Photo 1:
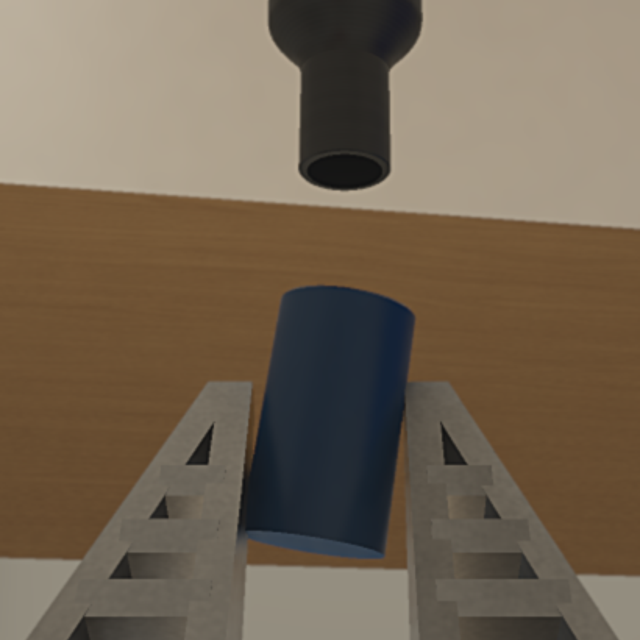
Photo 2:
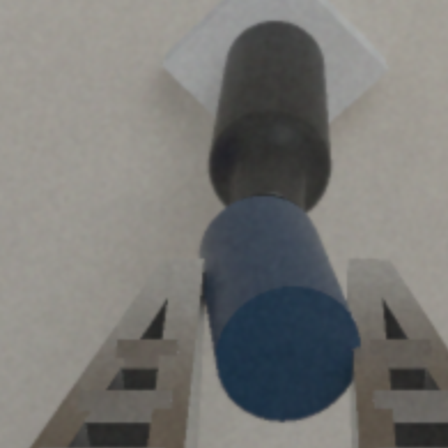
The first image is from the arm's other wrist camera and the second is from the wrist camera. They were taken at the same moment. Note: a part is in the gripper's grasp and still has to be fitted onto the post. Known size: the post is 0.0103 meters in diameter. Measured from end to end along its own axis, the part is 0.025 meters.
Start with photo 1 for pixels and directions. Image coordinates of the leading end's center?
(348, 306)

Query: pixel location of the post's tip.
(344, 171)

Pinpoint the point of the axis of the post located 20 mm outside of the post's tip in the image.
(344, 344)

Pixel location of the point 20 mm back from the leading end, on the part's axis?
(319, 495)

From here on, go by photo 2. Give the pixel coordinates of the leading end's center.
(260, 253)

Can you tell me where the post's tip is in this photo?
(266, 227)

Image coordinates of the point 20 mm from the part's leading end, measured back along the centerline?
(282, 331)

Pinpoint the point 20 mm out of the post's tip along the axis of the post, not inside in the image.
(262, 306)

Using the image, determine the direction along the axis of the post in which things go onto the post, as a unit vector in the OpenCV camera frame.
[0.00, -0.28, 0.96]

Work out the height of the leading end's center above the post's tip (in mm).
14.4 mm

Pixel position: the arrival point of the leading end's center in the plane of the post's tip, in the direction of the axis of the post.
(263, 200)

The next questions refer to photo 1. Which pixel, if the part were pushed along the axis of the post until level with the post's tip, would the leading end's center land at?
(348, 186)

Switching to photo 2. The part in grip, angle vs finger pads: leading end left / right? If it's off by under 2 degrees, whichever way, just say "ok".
left

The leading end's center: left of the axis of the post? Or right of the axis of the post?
left

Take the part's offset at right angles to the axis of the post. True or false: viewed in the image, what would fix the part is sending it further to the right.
True

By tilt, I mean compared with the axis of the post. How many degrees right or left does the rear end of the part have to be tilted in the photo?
8° left.

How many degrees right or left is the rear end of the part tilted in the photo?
8° right.

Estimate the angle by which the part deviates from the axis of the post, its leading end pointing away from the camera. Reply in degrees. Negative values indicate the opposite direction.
+5

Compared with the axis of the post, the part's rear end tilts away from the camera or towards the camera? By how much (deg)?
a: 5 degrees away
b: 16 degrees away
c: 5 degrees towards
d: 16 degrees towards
c

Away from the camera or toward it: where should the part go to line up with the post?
Away from it

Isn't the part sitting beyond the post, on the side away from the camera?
No

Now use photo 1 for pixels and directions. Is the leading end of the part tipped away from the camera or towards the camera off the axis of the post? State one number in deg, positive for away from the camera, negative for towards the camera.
-4

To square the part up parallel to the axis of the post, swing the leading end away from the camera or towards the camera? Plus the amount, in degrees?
away, 4 degrees
